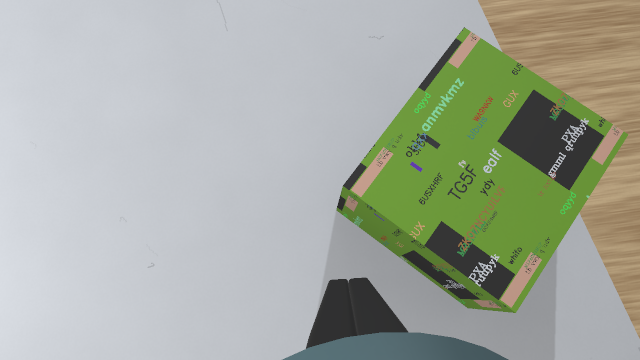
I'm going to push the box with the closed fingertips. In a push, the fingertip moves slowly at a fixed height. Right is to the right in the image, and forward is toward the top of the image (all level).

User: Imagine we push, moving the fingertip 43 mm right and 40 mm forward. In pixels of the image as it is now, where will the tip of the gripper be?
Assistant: (488, 157)

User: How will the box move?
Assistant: It slides along with almost no turn.

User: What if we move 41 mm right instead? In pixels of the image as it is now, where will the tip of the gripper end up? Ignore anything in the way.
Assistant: (490, 289)

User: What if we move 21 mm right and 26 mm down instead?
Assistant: (403, 290)

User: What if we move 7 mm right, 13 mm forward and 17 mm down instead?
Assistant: (364, 249)
